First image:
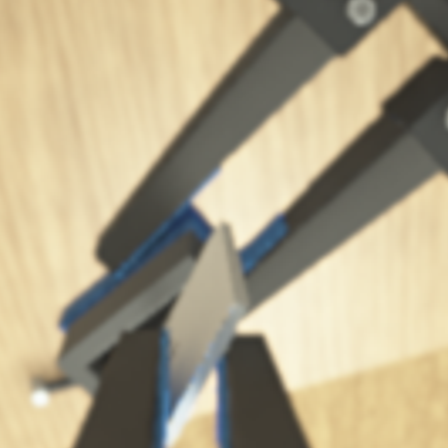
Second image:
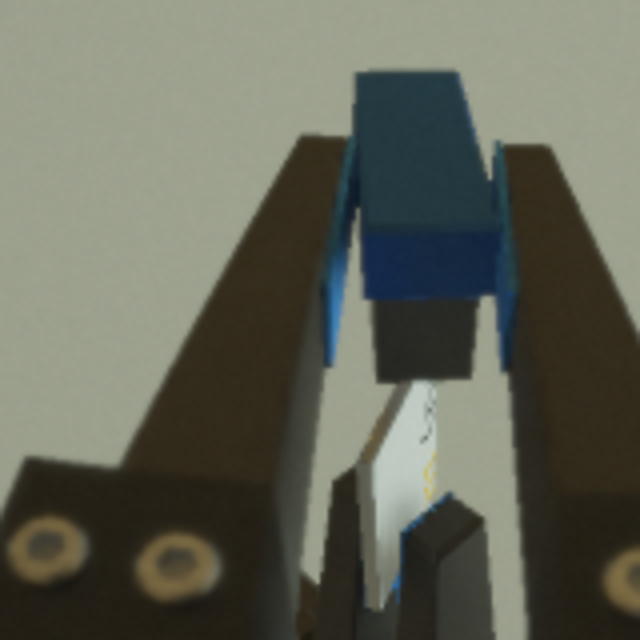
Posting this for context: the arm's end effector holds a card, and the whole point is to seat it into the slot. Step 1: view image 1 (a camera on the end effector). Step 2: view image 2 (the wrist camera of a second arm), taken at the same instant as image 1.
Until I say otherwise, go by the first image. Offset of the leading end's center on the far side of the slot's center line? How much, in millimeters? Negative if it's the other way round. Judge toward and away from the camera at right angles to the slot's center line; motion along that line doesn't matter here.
-12.9
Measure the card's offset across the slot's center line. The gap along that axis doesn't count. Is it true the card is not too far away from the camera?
Yes
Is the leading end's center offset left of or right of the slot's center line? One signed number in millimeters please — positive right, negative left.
8.6
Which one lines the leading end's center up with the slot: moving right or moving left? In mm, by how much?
left, 8.6 mm
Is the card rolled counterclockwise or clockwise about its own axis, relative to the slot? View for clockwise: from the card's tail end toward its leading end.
counterclockwise
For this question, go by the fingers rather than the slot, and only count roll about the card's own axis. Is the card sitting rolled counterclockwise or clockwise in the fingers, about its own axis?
clockwise
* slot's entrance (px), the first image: (140, 333)
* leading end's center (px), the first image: (194, 281)
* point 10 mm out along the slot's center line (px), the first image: (136, 361)
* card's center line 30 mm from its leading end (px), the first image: (200, 370)
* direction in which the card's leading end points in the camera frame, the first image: [-0.10, -0.47, 0.88]
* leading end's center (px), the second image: (400, 393)
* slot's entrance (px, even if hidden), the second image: (411, 292)
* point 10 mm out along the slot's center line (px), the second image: (410, 346)
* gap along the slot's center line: 3.3 mm
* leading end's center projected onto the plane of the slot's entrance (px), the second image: (400, 374)
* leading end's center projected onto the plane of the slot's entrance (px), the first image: (194, 273)
